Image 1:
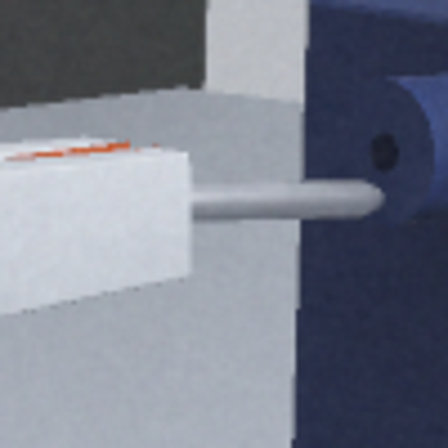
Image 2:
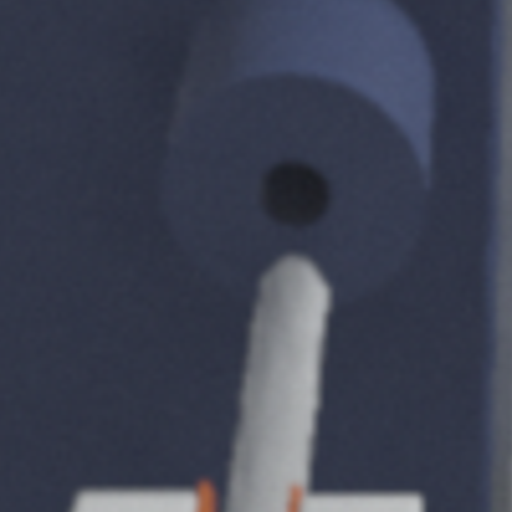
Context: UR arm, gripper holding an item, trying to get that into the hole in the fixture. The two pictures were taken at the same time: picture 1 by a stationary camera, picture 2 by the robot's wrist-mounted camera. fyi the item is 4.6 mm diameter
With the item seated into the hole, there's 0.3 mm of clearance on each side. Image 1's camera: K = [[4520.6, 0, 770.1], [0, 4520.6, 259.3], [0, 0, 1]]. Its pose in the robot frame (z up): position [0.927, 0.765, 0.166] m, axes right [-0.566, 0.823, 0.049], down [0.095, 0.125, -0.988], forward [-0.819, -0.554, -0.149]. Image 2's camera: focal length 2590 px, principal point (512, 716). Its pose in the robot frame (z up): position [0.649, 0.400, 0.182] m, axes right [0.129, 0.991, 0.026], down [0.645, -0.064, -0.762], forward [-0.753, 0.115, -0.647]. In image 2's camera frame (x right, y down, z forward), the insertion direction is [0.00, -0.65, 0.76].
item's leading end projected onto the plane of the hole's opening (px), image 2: (295, 267)
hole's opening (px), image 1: (384, 152)
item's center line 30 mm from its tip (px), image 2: (265, 504)
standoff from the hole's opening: 1.2 mm
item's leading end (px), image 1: (375, 198)

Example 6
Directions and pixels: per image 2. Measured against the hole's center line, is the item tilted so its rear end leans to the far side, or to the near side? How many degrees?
near side, 3 degrees

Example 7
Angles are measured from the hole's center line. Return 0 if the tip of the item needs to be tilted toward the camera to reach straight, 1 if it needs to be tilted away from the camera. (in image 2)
0
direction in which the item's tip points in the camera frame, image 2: [-0.01, -0.61, 0.79]
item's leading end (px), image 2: (294, 275)
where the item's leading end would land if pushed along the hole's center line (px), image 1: (382, 197)

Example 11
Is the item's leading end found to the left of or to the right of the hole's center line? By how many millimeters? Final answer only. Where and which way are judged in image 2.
right, 0.8 mm
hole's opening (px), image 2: (294, 194)
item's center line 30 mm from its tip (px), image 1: (195, 202)
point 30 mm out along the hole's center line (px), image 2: (261, 437)
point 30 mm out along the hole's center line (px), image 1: (202, 167)

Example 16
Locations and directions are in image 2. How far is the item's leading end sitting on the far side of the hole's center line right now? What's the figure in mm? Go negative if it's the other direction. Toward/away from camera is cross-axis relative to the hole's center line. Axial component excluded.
5.7

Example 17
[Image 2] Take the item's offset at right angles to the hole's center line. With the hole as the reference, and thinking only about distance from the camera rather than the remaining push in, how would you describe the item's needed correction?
Closer to the camera

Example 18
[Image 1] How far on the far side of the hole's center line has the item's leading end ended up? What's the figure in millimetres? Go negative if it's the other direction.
1.1

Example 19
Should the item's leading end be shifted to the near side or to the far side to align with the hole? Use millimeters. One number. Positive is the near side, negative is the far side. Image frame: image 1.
1.1
